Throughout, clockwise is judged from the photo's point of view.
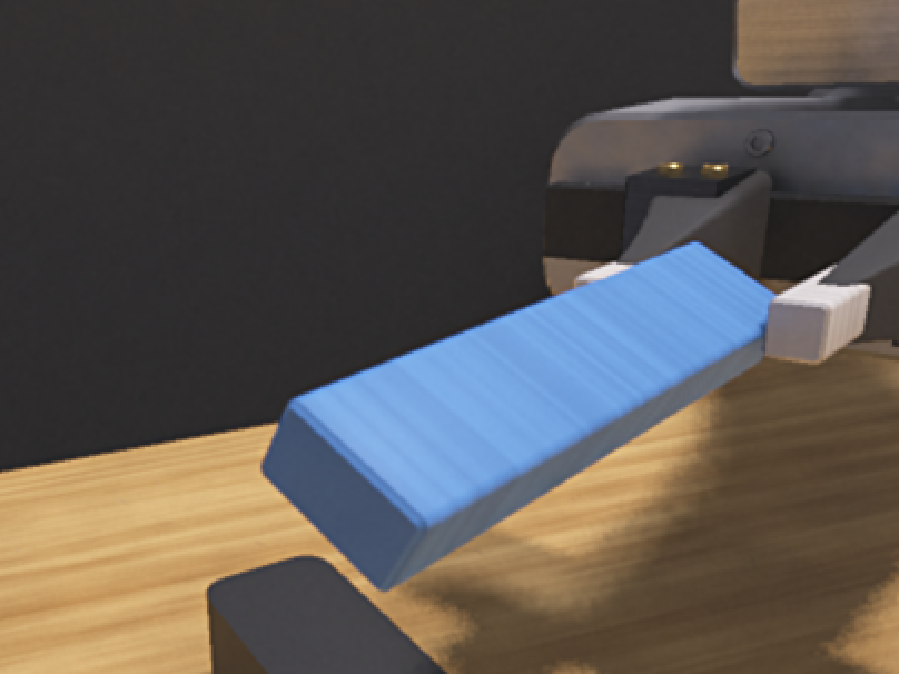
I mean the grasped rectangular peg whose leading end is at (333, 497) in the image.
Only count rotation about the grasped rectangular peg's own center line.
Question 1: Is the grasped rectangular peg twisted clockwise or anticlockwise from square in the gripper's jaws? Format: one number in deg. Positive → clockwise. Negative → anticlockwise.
29
